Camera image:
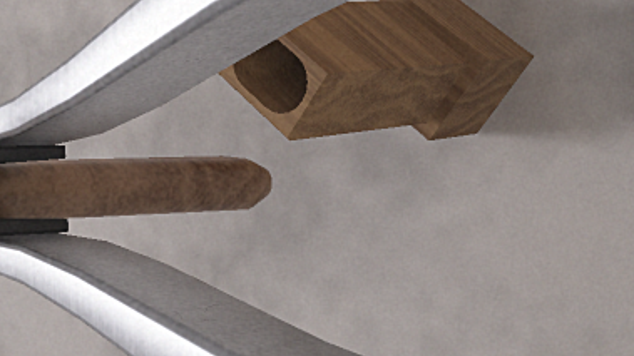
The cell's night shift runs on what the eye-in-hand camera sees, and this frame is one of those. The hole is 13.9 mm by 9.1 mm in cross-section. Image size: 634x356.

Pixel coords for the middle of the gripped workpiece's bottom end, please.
(255, 181)

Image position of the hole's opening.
(269, 71)

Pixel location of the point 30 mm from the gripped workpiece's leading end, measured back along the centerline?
(76, 188)

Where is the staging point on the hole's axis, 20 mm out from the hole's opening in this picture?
(174, 77)

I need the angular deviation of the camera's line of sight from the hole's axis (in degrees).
37.5 degrees

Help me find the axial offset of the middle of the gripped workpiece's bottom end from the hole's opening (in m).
0.0026 m

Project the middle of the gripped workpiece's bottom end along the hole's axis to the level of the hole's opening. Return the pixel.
(266, 179)

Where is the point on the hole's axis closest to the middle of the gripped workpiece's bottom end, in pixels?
(257, 72)

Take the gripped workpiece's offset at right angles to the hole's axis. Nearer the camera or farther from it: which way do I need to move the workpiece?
Nearer the camera.

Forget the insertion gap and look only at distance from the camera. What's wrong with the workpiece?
Too far from the camera.

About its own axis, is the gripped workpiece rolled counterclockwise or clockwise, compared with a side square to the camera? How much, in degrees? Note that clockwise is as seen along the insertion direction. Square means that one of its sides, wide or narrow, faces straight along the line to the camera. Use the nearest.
Clockwise, 6.5 degrees

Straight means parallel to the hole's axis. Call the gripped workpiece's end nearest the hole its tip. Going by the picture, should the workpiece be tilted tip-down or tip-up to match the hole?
tip-up

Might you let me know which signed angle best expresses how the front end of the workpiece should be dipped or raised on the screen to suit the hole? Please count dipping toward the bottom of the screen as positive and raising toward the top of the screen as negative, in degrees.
-4.6°

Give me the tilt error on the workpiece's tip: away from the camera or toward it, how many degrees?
Toward the camera, 11.5°

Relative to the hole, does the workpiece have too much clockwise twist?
No.

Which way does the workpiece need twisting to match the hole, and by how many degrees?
Clockwise, 36.4°
